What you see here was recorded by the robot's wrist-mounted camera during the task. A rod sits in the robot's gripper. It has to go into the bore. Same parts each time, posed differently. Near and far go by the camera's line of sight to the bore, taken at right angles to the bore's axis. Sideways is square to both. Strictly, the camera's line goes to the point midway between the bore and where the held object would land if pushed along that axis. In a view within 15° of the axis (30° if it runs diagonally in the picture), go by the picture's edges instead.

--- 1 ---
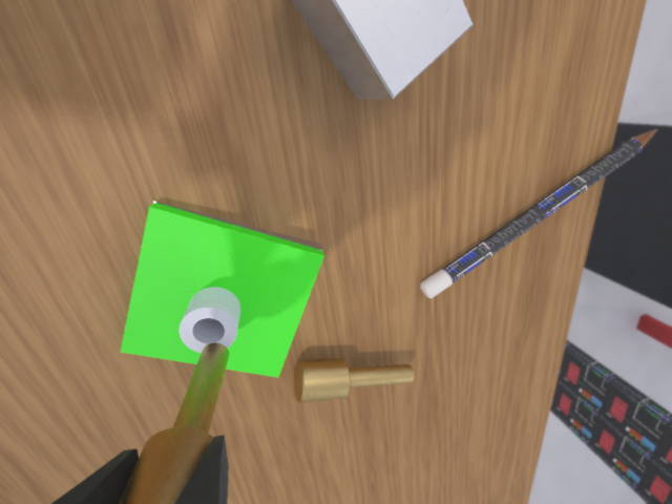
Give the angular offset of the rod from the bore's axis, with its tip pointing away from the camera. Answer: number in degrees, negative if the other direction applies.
-3
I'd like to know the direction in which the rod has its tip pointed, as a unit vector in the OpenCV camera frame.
[-0.13, -0.40, 0.91]

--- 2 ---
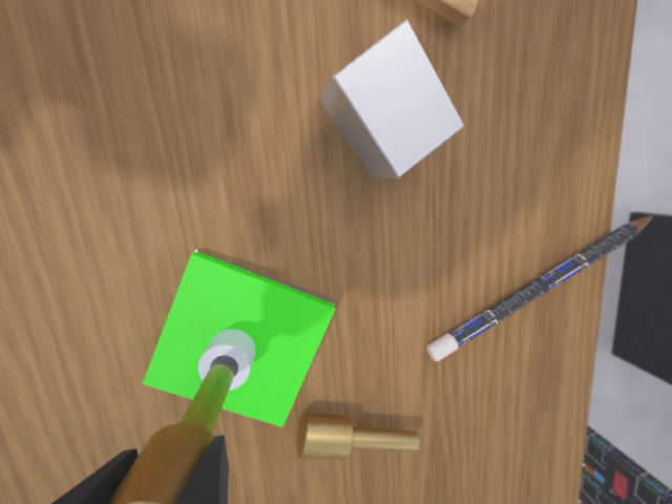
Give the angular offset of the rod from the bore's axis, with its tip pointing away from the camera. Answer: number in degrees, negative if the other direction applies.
0
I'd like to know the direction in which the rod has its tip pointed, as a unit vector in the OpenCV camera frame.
[-0.11, -0.18, 0.98]
